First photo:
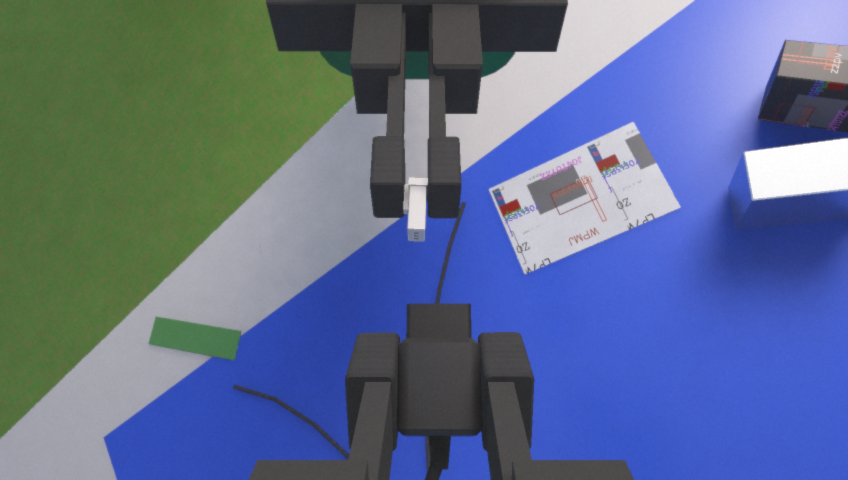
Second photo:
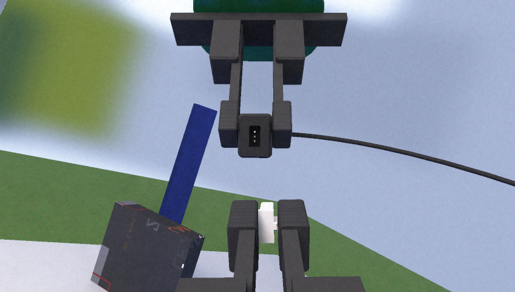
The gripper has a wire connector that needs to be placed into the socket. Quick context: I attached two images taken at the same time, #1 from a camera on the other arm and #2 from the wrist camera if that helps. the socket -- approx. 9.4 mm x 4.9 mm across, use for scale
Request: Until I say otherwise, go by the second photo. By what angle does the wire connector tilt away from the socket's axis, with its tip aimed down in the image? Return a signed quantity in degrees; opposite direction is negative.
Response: -1

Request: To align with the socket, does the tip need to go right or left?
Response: left

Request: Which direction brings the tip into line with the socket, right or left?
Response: left

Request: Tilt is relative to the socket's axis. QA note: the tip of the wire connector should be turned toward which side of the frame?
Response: Left

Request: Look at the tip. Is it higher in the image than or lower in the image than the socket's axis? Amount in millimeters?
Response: 26.6 mm lower

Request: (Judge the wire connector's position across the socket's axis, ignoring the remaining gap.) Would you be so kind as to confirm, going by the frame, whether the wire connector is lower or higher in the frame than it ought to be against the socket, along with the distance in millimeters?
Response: Lower, 26.6 mm
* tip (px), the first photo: (416, 235)
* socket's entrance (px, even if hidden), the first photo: (438, 312)
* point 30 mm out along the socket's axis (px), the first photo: (437, 179)
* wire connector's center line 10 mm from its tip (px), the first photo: (417, 200)
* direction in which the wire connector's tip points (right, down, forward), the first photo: [-0.04, 0.94, -0.34]
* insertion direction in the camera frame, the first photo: [0.00, 0.95, -0.33]
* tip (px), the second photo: (267, 214)
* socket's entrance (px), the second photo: (254, 136)
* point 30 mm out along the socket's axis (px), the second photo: (251, 141)
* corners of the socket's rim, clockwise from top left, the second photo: (248, 125), (260, 125), (260, 147), (248, 147)
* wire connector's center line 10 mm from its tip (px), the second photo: (266, 222)
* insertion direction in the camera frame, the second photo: [0.02, -0.08, 1.00]
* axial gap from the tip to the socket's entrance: 26.1 mm
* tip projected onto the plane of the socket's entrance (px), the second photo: (267, 198)
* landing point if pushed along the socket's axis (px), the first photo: (415, 335)

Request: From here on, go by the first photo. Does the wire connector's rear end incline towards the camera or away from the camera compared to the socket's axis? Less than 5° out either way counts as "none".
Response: none

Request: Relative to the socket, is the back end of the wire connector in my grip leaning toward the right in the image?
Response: Yes

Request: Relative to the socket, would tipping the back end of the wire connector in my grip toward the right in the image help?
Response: No
